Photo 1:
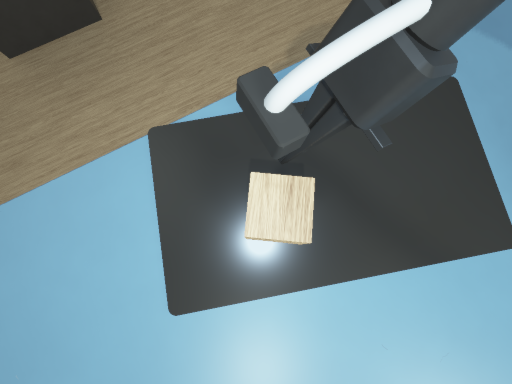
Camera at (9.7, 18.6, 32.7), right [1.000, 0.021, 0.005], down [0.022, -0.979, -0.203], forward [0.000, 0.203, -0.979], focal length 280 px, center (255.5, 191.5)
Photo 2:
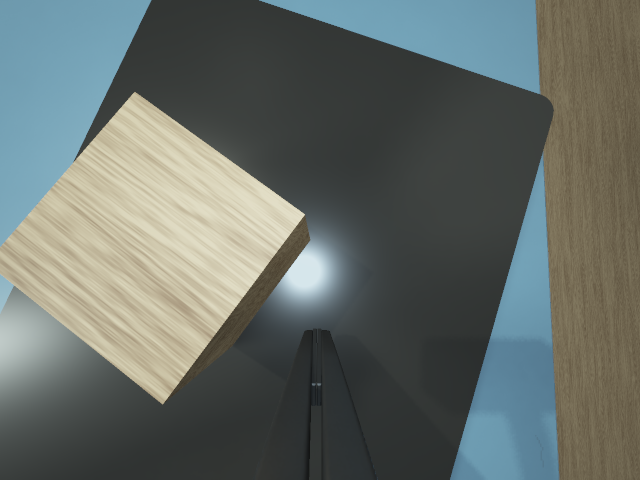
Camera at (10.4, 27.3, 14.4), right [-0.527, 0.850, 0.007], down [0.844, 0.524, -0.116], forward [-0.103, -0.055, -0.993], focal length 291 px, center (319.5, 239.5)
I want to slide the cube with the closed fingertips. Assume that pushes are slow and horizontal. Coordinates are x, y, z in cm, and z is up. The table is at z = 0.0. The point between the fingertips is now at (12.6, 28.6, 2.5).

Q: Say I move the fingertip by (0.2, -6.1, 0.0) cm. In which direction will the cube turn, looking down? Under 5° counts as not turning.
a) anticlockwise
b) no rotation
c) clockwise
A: c

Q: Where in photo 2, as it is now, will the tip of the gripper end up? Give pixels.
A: (187, 260)

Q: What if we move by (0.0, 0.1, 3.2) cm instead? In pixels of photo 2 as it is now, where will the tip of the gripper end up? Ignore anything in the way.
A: (318, 363)

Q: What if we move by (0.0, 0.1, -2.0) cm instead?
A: (319, 329)

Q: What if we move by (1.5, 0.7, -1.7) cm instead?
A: (313, 366)

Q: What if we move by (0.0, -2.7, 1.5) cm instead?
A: (251, 305)

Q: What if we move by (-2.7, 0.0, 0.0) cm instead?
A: (352, 279)

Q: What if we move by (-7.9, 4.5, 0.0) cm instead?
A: (508, 230)
